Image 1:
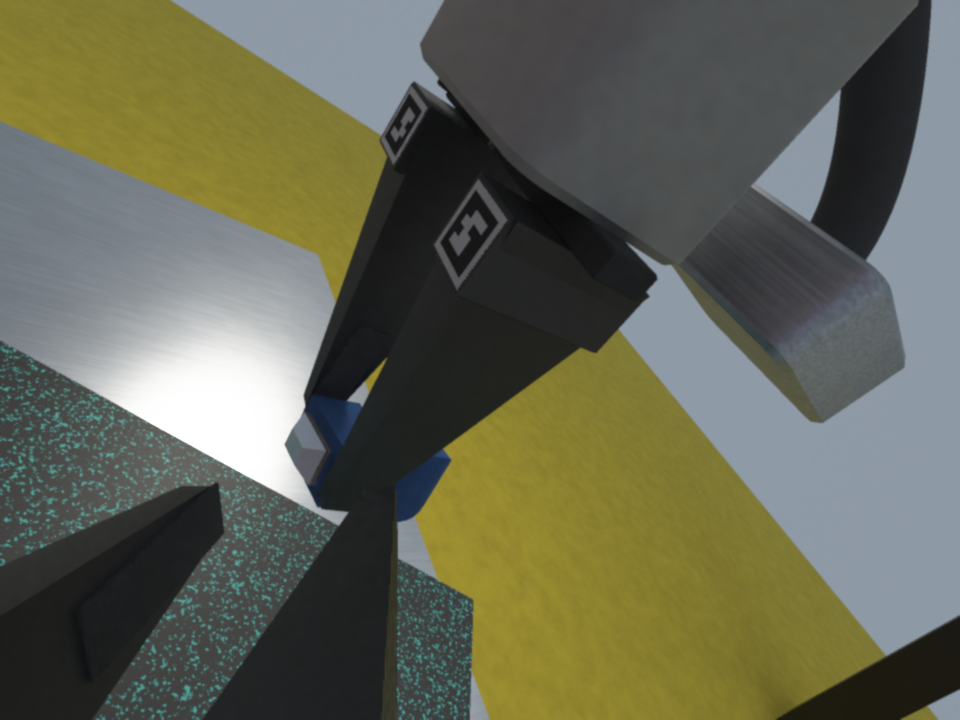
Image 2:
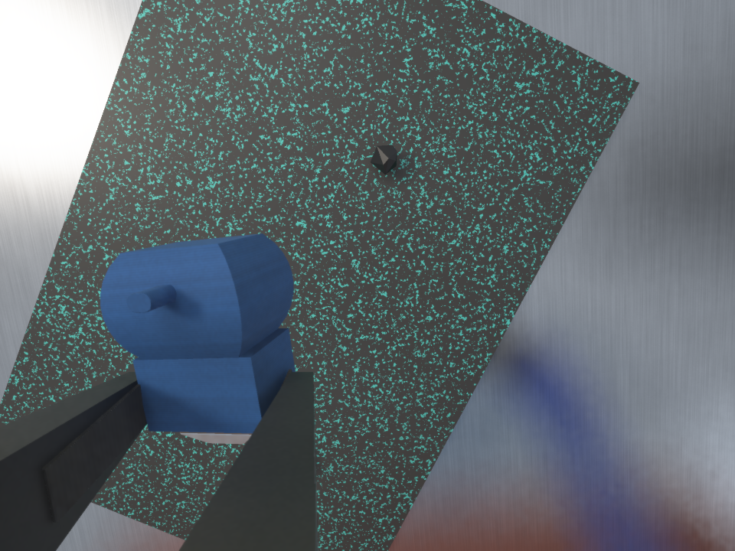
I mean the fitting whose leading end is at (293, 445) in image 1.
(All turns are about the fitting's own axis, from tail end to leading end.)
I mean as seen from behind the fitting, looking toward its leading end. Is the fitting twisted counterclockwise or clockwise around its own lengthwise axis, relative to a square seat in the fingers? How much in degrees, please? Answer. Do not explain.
13° clockwise
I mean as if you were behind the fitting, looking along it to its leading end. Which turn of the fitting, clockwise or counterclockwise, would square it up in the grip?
Counterclockwise
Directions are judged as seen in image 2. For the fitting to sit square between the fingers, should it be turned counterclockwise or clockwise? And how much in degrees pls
13° counterclockwise
